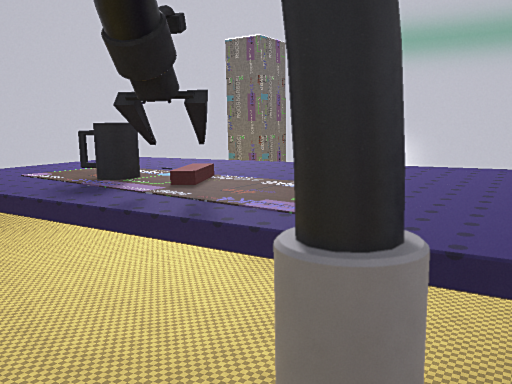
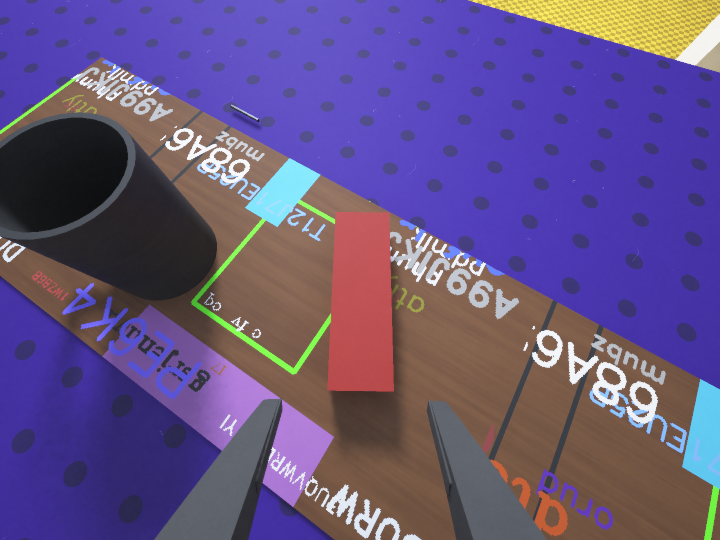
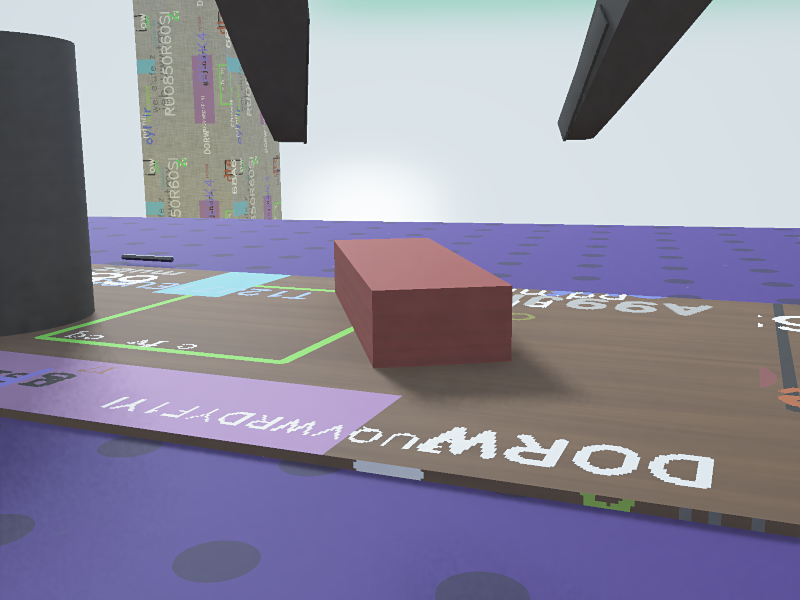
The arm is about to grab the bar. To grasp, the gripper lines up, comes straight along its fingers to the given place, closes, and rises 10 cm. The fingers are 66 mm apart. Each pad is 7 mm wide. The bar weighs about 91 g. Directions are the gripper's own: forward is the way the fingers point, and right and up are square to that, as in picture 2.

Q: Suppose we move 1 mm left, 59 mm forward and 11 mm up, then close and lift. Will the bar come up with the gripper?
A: No
